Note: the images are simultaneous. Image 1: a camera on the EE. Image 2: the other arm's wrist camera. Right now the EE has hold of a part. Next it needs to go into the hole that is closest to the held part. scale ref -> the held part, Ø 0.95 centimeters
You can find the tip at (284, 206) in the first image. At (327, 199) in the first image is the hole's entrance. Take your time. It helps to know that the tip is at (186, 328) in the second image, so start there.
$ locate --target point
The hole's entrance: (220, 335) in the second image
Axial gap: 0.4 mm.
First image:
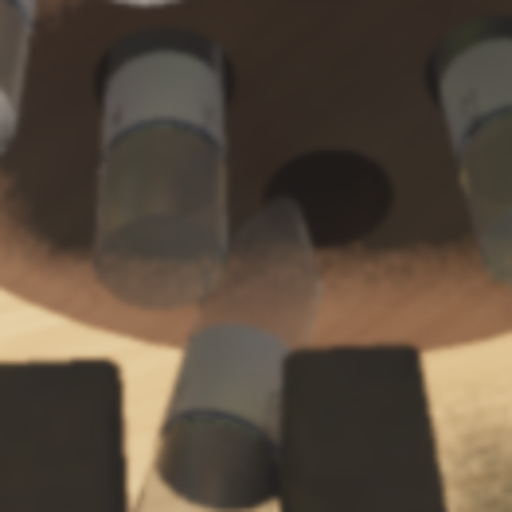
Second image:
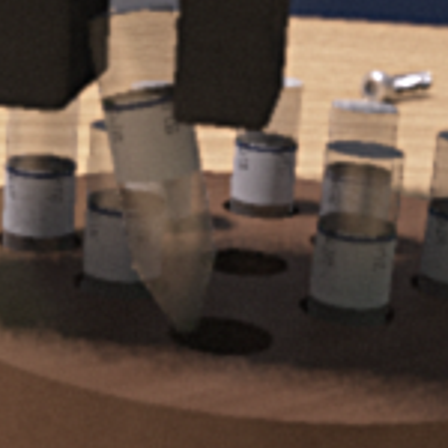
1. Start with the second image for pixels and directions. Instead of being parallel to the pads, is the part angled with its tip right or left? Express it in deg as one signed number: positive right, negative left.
14
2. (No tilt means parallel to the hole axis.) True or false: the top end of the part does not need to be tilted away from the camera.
True
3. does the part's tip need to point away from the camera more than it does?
yes
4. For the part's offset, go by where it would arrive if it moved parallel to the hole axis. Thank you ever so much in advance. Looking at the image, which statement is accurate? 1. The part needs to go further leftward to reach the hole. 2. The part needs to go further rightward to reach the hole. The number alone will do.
2
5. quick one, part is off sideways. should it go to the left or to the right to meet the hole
to the right
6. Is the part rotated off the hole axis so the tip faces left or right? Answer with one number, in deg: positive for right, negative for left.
14
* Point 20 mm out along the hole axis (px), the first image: (350, 387)
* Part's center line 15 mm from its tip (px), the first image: (249, 338)
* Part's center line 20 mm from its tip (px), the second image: (155, 155)
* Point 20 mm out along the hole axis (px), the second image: (235, 162)
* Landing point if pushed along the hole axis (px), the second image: (186, 332)
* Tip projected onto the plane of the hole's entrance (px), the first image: (284, 203)
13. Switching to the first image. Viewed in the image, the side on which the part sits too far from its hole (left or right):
Left
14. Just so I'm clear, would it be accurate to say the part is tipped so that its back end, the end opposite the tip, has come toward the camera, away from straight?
Yes
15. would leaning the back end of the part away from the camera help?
yes
